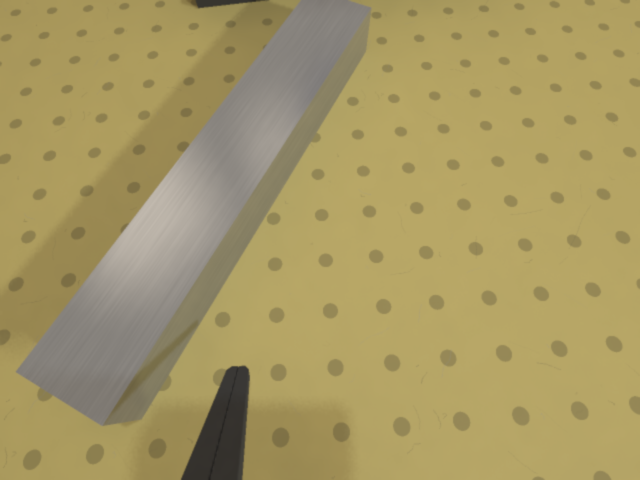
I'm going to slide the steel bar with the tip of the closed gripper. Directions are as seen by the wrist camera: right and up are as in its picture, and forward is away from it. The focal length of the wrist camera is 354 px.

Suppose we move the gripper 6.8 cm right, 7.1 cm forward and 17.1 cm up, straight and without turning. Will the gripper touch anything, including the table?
No.

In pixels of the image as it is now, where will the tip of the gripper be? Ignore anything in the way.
[393, 9]
